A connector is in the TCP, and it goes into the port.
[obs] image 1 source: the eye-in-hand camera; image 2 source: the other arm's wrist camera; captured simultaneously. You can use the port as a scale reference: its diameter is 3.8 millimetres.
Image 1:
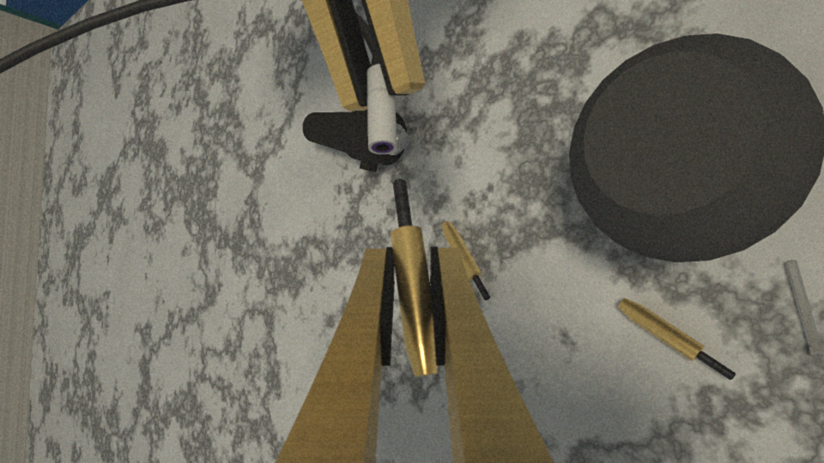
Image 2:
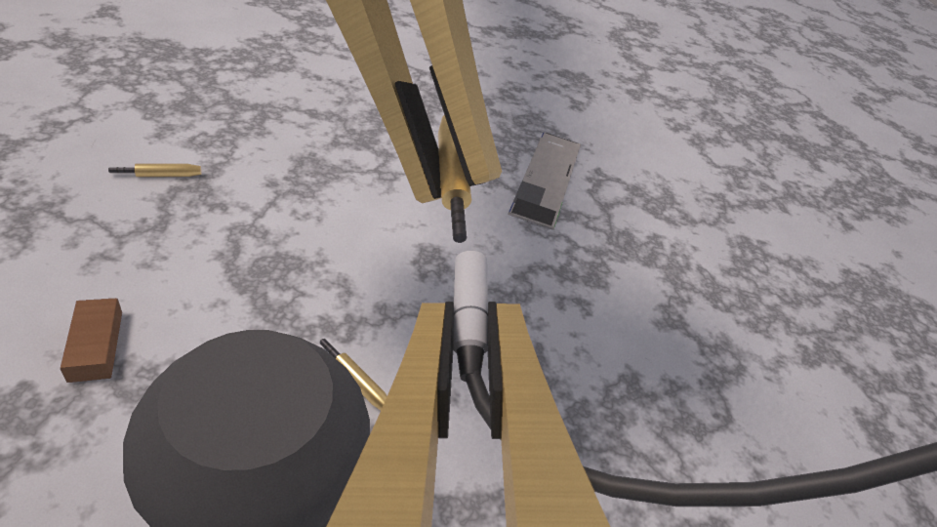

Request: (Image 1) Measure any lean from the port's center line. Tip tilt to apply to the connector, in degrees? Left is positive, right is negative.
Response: -5°
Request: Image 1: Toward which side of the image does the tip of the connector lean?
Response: Left
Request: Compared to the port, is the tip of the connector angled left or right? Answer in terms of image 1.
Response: Left.
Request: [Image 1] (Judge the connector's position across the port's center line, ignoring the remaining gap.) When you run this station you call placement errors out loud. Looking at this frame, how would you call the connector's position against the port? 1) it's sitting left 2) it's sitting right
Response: 2
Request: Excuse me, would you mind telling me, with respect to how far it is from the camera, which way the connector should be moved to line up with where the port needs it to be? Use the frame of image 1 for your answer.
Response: Nearer the camera
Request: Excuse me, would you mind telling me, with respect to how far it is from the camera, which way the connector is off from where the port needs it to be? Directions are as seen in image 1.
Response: Too far from the camera
